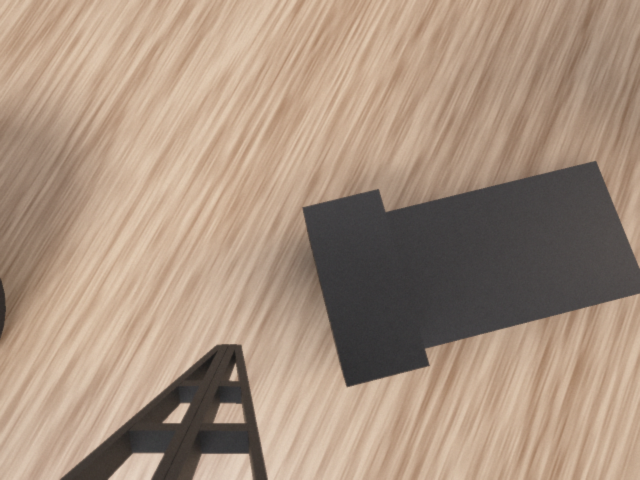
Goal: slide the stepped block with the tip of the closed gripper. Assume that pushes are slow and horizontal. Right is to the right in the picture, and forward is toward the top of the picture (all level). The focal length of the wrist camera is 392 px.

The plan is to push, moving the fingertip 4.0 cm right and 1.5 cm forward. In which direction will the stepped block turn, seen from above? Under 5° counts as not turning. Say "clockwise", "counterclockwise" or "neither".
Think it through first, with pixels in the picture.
The push goes from (229, 350) to (353, 302).
In the picture, it goes mostly right.
The center of mass is at (432, 270). Projected to the push's height, it's at (454, 262).
The push's line passes through the center of mass.
Pushing right, through the center of mass, slides it with almost no turn.
Answer: neither

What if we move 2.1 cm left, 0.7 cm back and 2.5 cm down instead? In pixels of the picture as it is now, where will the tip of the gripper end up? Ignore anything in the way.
(188, 362)

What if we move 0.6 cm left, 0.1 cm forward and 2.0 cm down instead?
(227, 341)
